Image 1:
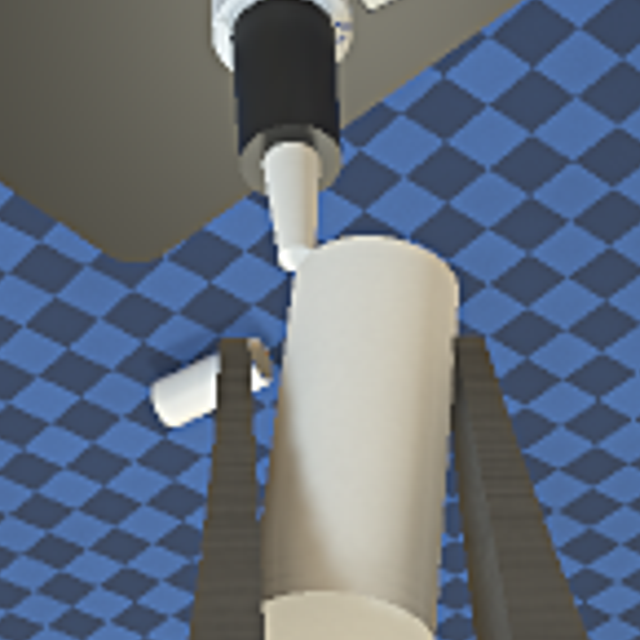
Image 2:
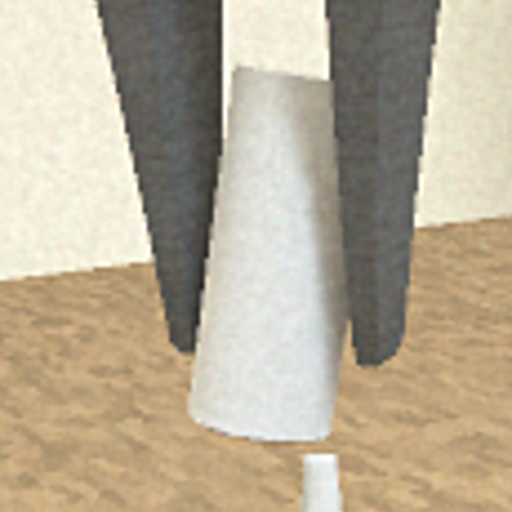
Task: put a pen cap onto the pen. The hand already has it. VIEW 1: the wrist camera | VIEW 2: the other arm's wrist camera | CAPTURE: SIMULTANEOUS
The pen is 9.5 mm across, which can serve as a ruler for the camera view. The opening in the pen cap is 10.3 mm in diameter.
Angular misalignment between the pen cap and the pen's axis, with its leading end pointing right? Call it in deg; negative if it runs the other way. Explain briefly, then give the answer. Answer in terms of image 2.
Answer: Leading end at (258, 423)
30 mm back along its center line: (309, 81)
If it were straight, that would be at (243, 78)
The difference has a component of 65.2 px right
At about 11.88 px/mm, that's 65.2 / 11.88 = 5.5 mm
Its back end leans asin(5.5 / 30) = 11° that way, so its leading end points left
Answer: -11
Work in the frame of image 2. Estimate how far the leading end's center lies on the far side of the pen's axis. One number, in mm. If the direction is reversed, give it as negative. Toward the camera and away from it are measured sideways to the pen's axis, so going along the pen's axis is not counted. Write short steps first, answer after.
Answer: Image 2: leading end at (258, 423), pen at (319, 457)
Image 1: leading end at (376, 285), pen at (297, 258)
Let g be the gap along the axis, d the offset away from image 2's camera, and s the offset to the right in image 2
s ≈ -5.3 mm
In image 2 it looks 3.3 mm out along the axis: 0.96 g + 0.29 d + 0.01 s = 3.3
In image 1 it looks 2.5 mm out along the axis: 0.72 g + 0.65 d + 0.24 s = 2.5
Solving: g = 2.6 mm, d = 2.9 mm
Answer: 2.9
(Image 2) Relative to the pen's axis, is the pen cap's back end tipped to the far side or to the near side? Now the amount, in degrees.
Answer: 2° to the far side
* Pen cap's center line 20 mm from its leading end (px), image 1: (353, 504)
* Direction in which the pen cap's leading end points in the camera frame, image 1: [0.13, -0.79, 0.59]
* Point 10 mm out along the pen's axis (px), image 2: (316, 348)
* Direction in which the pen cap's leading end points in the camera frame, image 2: [-0.14, 0.93, 0.34]
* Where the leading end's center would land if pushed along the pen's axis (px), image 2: (260, 450)
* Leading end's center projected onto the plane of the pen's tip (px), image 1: (373, 263)
